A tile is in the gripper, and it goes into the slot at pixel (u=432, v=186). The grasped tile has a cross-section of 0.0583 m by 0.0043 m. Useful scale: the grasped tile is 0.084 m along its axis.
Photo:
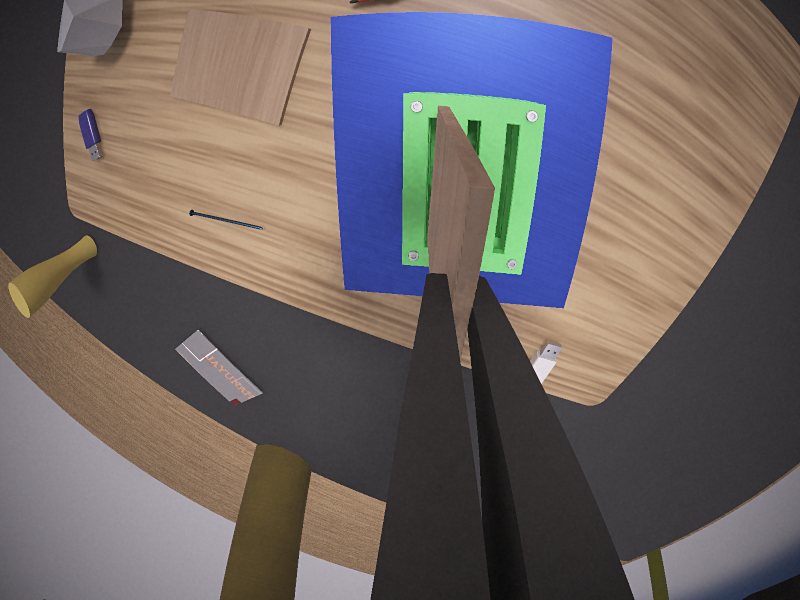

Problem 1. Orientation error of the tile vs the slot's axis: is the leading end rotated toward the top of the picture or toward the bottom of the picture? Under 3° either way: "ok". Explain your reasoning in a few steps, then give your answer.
Leading end at (437, 176)
50 mm back along its center line: (447, 236)
If it were straight, that would be at (429, 219)
The difference has a component of 16.7 px toward the bottom of the picture
At about 3.27 px/mm, that's 16.7 / 3.27 = 5.1 mm
Its back end leans asin(5.1 / 50) = 6° that way, so its leading end points toward the top of the picture
=> Up

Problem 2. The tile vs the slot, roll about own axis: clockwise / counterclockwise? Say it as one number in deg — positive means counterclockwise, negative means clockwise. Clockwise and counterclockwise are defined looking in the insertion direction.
-2

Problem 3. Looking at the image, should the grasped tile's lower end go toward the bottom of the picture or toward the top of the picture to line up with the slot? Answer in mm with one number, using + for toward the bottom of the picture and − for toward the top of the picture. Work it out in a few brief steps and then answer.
Leading end at (437, 176), slot at (432, 186)
Gap along the axis ≈ 6.9 mm
Pushed straight in, it lands at (438, 172)
Its miss has a component of 14.5 px toward the top of the picture
Scale that way ≈ 2.24 px/mm
Offset = 14.5 / 2.24 = 6.5 mm
=> 6.5

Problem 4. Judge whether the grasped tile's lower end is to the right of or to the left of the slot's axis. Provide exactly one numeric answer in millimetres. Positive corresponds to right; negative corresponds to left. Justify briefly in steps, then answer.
Leading end at (437, 176), slot at (432, 186)
Gap along the axis ≈ 6.9 mm
Pushed straight in, it lands at (438, 172)
Its miss has a component of 5.2 px right
Scale that way ≈ 2.35 px/mm
Offset = 5.2 / 2.35 = 2.2 mm
=> 2.2

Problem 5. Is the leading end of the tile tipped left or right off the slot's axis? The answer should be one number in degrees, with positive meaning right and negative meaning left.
-6

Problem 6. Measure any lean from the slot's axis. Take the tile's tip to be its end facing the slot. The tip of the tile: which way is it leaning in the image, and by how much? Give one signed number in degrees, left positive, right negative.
6°
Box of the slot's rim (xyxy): [424, 117, 441, 248]
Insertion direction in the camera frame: [0.14, -0.55, 0.82]
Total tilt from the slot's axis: 9°
